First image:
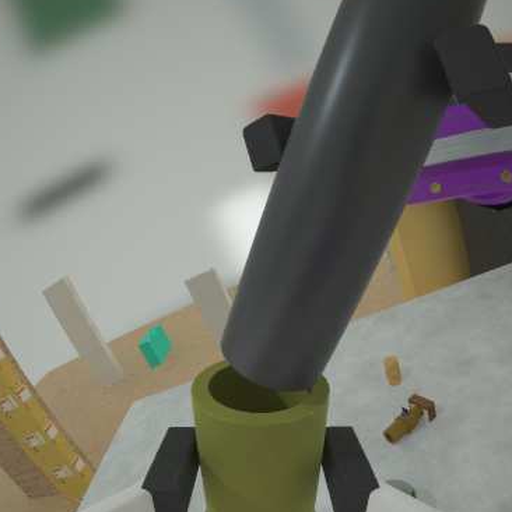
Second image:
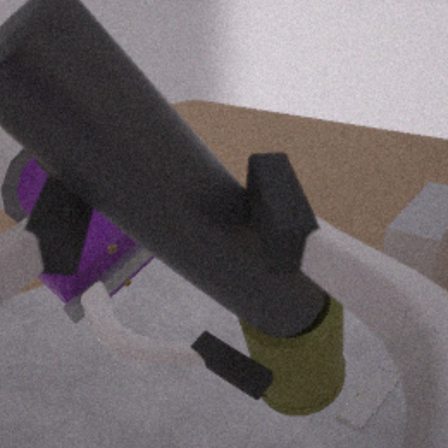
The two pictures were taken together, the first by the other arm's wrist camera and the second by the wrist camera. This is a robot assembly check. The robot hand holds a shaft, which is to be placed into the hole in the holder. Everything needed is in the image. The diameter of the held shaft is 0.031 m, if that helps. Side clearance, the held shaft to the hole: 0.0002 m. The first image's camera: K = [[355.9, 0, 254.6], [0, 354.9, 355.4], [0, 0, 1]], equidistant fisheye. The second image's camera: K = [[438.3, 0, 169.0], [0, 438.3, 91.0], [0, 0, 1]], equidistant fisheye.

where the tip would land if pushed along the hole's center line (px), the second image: [289, 310]
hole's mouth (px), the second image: [290, 303]
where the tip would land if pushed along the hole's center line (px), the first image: [269, 381]
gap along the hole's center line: 7.2 mm
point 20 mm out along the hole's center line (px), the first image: [260, 320]
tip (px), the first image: [269, 359]
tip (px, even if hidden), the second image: [287, 300]
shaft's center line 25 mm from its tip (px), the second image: [257, 273]
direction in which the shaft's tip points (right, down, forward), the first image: [-0.30, 0.78, 0.55]
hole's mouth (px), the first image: [260, 383]
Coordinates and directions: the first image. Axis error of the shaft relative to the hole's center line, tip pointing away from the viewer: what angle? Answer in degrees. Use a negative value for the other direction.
+10
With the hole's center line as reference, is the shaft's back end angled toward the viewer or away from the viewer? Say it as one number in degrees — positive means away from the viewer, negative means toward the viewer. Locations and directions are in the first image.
-10
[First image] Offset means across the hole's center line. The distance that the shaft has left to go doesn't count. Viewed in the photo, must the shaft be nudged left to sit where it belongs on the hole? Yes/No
Yes
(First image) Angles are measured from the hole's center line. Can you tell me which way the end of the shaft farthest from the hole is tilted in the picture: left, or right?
Right
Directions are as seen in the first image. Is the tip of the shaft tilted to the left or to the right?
The tip is tilted to the left.
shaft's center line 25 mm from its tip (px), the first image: [300, 286]
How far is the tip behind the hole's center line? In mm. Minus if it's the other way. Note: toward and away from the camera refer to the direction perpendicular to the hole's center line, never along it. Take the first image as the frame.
+1.4
